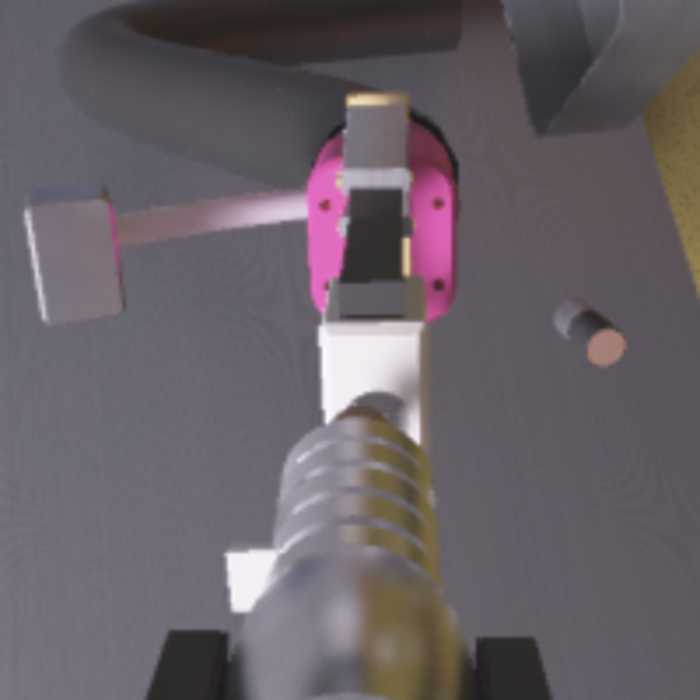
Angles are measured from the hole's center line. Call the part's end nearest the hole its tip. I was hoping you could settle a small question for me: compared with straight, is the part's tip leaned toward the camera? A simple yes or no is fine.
Yes

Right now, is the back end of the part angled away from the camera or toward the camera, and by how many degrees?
Away from the camera, 2 degrees

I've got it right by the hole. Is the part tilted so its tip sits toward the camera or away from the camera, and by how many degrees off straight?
Tip toward the camera, 2°

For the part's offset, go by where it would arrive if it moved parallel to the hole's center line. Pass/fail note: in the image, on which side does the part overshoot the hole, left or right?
Left

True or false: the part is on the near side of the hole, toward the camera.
True

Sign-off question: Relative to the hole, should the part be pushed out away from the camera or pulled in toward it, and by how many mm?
Out away from the camera, 5 mm
